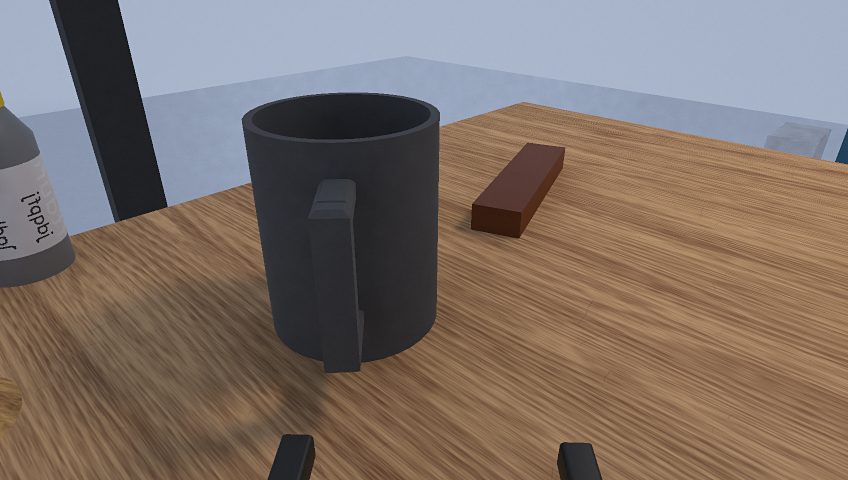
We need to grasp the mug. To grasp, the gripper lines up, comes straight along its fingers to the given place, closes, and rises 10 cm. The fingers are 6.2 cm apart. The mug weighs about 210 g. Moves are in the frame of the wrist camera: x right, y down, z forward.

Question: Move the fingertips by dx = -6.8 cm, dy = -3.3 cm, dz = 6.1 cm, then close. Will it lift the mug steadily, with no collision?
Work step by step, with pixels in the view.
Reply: Open fingertips: (164, 294) and (330, 297)
Their height above the table: 3.3 cm
Way in: a finger hits the mug at (322, 348).
Answer: No
